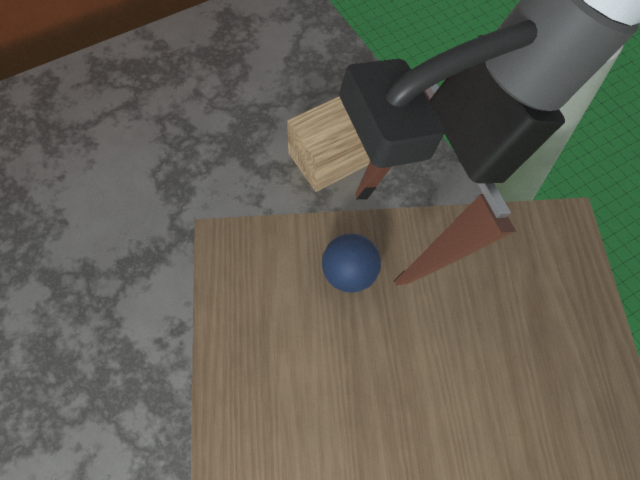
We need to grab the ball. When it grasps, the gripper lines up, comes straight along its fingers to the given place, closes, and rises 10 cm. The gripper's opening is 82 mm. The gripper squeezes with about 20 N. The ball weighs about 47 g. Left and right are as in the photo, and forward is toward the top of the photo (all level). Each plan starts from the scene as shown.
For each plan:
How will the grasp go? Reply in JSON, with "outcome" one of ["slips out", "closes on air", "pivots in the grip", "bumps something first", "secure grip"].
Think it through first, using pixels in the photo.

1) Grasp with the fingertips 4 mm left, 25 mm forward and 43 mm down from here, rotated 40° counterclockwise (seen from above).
Open fingertips: [330, 216] and [409, 256]
Their height above the table: 21 mm
Way in: clear.
Between the pads: nothing. They close 4 mm to the side of it.
Answer: {"outcome": "closes on air"}

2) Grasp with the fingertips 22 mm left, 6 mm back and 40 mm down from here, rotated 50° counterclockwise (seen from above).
Open fingertips: [307, 251] and [394, 280]
Their height above the table: 23 mm
Way in: clear.
The fingers overlap it by 30 mm from their tips.
Width at the pads: 52 mm
Once gripped, the pads press on it head-on.
Weight: about 47 g
Center of mass: [351, 262]
The pads can hold that.
Answer: {"outcome": "secure grip"}
